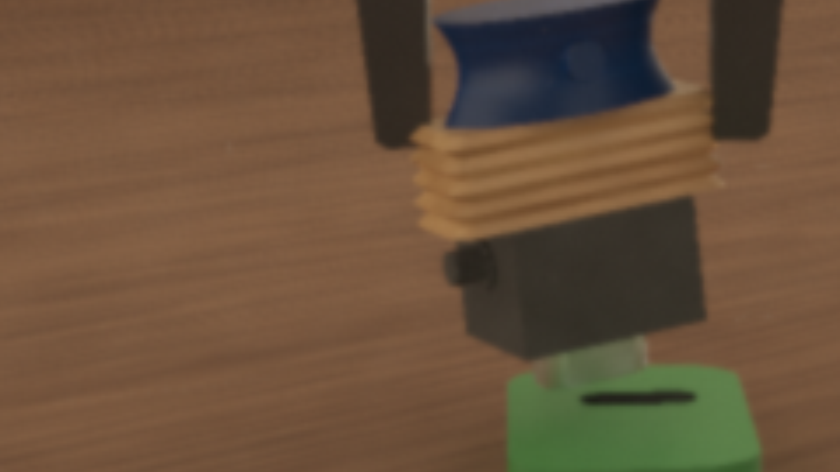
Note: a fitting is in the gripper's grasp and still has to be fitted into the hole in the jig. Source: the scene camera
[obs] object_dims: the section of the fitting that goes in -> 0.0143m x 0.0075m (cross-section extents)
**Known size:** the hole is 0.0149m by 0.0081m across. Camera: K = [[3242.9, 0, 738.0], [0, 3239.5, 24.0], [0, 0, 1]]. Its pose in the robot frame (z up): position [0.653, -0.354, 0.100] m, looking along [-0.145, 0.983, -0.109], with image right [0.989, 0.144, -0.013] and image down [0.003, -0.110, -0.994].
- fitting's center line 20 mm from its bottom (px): (574, 220)
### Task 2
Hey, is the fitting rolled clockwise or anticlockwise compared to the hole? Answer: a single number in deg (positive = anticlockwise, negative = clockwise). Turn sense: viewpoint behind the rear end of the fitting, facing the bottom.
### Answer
24
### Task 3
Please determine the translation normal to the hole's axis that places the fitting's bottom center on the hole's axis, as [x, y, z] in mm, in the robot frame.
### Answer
[4.8, 6.3, 0.0]
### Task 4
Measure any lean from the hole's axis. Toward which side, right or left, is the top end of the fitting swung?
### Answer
left
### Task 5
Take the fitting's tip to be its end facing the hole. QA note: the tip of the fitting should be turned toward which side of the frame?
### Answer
Left
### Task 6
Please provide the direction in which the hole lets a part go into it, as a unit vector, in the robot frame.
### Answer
[0.00, 0.00, -1.00]
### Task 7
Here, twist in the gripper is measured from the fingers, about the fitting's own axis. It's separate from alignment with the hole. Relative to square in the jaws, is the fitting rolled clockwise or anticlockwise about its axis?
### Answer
anticlockwise
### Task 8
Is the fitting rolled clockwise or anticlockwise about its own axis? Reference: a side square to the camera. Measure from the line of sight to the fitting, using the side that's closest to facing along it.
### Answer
anticlockwise
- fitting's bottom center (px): (591, 375)
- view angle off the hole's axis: 77°
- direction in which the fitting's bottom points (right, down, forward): [0.10, 0.98, 0.16]
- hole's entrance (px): (638, 398)
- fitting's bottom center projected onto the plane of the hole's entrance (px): (591, 408)
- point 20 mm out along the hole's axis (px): (635, 242)
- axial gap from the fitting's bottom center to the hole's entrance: 4 mm
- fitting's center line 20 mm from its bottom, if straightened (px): (588, 218)
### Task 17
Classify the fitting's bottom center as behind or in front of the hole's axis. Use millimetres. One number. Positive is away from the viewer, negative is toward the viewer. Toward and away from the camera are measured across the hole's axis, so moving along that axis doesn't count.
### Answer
-5
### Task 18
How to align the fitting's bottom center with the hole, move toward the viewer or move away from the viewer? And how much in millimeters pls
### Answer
5 mm away
